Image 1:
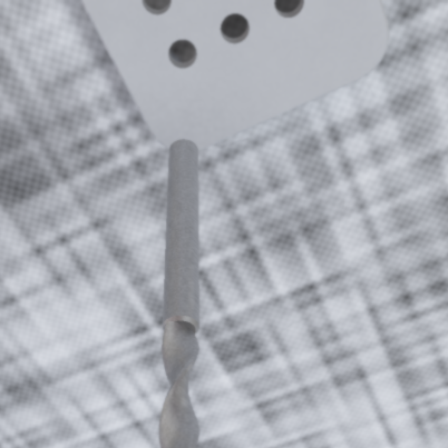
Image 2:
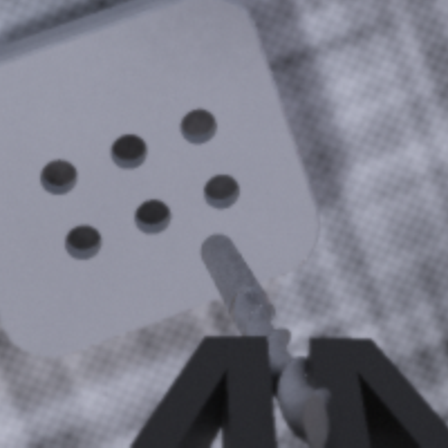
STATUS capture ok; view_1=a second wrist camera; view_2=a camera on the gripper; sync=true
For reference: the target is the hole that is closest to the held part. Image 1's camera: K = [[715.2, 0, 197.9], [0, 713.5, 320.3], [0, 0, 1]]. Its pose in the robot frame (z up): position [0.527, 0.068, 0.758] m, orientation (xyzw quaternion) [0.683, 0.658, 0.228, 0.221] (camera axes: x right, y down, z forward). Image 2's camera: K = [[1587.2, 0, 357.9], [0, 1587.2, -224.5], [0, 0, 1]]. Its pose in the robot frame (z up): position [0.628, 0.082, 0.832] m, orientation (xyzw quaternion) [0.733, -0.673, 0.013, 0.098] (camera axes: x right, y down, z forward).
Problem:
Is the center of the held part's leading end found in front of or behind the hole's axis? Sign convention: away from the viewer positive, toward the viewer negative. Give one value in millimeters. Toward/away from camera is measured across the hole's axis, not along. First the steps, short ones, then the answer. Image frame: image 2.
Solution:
Image 2: leading end at (217, 250), hole at (198, 126)
Image 1: leading end at (183, 149), hole at (182, 54)
Let g be the gap along the axis, d the offset away from image 2's camera, and s the offset to the right in image 2
s ≈ 0.0 mm
In image 2 it looks 12.3 mm out along the axis: 0.34 g + 0.94 d = 12.3
In image 1 it looks 10.5 mm out along the axis: 0.28 g - 0.93 d + 0.25 s = 10.5
Solving: g = 36.8 mm, d = -0.2 mm
So: -0.2

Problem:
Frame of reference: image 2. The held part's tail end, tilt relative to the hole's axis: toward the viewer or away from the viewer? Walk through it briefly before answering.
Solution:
If it were straight, the held part would be seen about 24° from end-on
It's seen about 12° from end-on
Its tail end leans 24 - 12 = 12° toward the viewer, so its leading end points away from the viewer
So: toward
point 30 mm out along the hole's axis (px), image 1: (183, 127)
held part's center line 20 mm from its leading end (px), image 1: (181, 275)
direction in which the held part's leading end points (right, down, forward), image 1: [0.00, -0.78, 0.63]
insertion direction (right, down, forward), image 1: [-0.02, -0.60, 0.80]
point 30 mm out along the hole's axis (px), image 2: (213, 225)
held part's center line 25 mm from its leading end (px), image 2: (248, 304)
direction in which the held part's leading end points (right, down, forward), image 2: [-0.19, 0.11, 0.98]
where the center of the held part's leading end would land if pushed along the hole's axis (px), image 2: (198, 125)
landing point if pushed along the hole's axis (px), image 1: (182, 54)
